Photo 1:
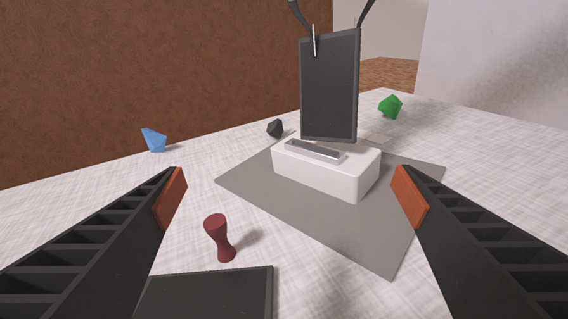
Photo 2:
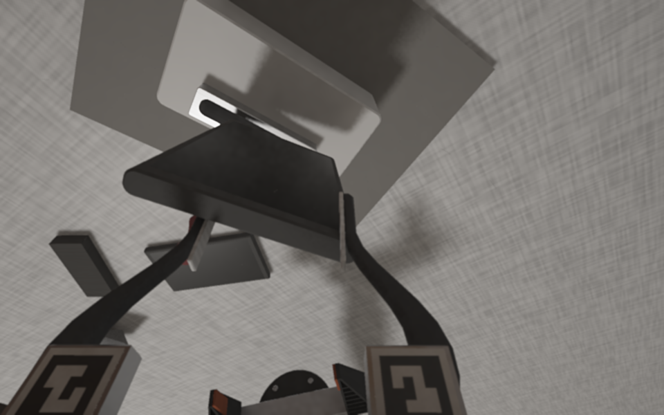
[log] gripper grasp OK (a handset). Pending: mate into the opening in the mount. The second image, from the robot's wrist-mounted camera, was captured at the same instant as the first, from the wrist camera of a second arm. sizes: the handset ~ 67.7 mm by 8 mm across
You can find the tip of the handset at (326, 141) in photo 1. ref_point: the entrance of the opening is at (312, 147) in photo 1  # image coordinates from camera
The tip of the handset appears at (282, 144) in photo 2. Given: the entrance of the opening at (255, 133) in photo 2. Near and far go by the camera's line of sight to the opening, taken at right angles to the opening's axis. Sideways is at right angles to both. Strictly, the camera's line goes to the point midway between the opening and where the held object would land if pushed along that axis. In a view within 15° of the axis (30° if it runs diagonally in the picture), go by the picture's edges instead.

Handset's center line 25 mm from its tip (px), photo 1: (327, 119)
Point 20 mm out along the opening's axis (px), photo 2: (250, 148)
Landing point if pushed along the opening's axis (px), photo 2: (283, 138)
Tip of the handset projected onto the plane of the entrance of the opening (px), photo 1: (327, 148)

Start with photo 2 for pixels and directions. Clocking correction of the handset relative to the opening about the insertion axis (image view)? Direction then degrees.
CW 9 deg

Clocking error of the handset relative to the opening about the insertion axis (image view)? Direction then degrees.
CCW 9 deg

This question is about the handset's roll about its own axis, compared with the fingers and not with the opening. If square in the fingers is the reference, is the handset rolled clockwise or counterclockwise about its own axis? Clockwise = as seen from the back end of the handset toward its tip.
Clockwise
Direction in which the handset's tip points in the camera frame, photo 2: [-0.06, -0.37, 0.93]
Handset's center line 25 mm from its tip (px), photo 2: (278, 153)
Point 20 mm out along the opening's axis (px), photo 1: (311, 132)

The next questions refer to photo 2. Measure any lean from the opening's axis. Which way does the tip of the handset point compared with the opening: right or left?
Right

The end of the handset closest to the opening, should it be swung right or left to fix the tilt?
It should be swung left.

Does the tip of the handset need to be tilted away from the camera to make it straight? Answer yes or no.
no

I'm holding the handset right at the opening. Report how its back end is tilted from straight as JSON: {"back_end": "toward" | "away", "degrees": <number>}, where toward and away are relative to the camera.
{"back_end": "toward", "degrees": 16}

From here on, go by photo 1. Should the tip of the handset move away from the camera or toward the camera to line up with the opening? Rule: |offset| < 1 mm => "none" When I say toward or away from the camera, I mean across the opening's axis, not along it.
Away

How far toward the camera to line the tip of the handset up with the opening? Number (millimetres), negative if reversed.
-4
